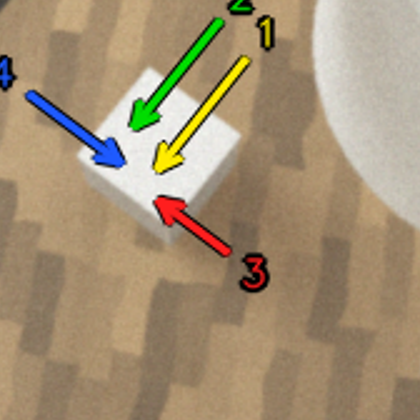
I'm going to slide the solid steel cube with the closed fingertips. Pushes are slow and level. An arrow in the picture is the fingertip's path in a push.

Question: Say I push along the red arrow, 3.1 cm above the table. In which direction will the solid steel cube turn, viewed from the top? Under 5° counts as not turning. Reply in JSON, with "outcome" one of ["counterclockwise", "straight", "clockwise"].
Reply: {"outcome": "clockwise"}
